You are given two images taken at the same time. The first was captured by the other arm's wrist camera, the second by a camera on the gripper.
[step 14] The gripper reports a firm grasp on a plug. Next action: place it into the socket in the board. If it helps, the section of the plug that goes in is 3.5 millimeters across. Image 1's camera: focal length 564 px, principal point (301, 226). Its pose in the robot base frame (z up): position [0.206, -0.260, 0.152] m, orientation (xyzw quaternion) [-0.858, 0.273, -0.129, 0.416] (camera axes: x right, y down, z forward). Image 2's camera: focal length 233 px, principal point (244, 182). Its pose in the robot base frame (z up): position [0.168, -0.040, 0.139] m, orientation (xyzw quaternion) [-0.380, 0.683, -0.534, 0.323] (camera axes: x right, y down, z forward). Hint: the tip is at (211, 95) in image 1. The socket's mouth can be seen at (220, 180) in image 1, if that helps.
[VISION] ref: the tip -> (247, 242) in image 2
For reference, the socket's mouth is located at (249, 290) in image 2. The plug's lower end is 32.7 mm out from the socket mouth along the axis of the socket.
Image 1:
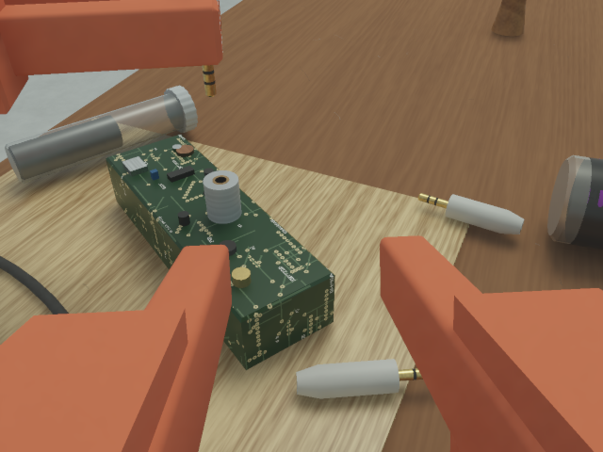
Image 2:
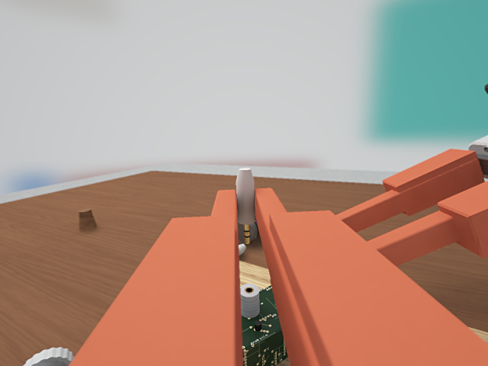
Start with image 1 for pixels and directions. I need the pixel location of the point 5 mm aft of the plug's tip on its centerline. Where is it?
(209, 80)
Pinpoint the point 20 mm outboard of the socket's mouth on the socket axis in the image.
(215, 130)
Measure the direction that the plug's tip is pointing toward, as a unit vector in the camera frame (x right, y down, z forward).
[0.01, 0.78, 0.62]
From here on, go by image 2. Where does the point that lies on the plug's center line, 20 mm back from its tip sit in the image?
(246, 211)
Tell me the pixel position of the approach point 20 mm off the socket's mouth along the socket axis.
(248, 261)
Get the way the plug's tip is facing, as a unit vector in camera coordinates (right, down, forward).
[0.04, 0.97, 0.22]
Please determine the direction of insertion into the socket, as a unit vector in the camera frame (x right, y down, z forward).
[0.04, 0.97, 0.22]
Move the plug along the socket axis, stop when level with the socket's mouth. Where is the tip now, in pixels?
(249, 290)
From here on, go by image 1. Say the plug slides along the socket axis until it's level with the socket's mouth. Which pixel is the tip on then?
(220, 179)
